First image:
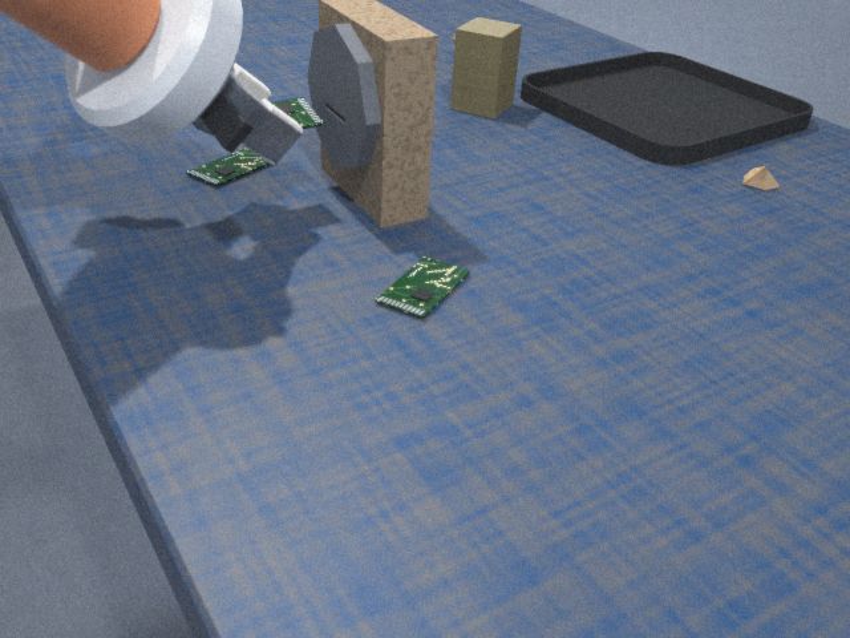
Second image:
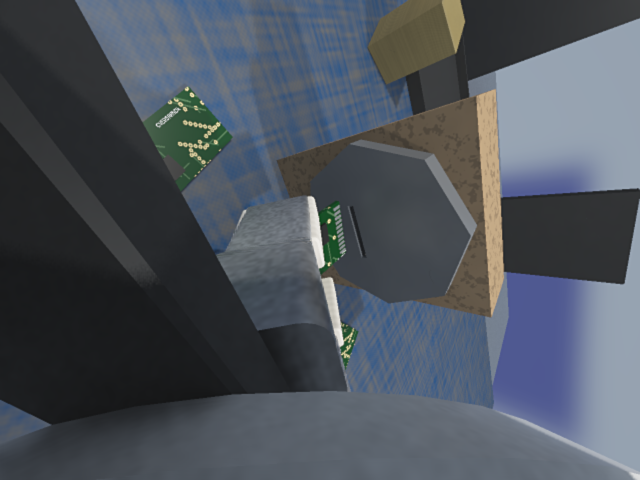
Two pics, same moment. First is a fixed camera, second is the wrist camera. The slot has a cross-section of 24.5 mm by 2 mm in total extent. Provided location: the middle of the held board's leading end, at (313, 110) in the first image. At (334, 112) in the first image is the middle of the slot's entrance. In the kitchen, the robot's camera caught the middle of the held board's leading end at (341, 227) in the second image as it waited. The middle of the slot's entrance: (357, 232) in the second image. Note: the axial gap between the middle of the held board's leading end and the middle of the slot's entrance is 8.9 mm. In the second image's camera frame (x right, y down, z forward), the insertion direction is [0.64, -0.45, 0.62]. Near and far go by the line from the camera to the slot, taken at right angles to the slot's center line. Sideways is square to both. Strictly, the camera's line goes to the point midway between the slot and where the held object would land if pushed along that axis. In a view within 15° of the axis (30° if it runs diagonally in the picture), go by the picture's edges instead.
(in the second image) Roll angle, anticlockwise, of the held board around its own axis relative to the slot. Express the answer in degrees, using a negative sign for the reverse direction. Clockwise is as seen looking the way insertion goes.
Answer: -13
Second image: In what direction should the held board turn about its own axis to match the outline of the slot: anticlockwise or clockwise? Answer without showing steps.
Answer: Anticlockwise
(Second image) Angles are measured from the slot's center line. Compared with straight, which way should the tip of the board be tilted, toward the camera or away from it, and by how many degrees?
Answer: Away from the camera, 3°
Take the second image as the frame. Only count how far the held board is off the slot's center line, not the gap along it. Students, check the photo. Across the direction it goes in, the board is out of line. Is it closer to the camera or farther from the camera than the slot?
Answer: Closer
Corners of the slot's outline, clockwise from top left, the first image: (325, 102), (344, 119), (344, 123), (325, 106)
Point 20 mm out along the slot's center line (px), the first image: (297, 118)
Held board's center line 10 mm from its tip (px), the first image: (295, 114)
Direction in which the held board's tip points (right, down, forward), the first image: [0.85, -0.29, 0.45]
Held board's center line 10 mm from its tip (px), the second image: (326, 240)
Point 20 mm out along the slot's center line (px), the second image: (329, 255)
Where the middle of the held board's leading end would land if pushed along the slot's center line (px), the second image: (353, 218)
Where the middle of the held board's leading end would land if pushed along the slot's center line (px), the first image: (329, 108)
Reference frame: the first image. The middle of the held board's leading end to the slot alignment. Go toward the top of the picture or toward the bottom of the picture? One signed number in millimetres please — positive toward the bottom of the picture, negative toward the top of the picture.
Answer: 2
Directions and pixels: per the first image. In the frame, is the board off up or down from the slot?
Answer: up
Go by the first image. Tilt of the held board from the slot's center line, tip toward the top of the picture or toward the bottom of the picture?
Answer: Up
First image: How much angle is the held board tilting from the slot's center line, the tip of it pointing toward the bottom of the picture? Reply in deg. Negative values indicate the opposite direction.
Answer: -3
